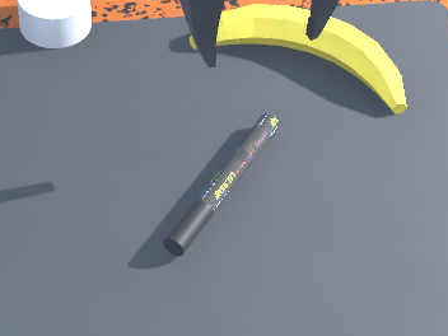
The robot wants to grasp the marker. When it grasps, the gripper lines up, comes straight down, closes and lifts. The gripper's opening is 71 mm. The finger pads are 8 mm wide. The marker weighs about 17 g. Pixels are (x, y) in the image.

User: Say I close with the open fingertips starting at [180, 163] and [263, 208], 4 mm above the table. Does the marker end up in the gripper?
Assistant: Yes.
